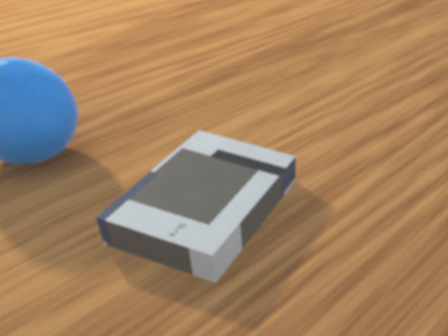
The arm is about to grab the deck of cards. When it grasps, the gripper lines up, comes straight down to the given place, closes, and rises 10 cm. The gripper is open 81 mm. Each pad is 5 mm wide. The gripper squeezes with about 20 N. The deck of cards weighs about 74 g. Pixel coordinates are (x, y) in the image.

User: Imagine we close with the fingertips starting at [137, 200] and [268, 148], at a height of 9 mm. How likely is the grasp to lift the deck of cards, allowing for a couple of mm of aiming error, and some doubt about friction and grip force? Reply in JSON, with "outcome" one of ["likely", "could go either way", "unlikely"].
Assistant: {"outcome": "unlikely"}
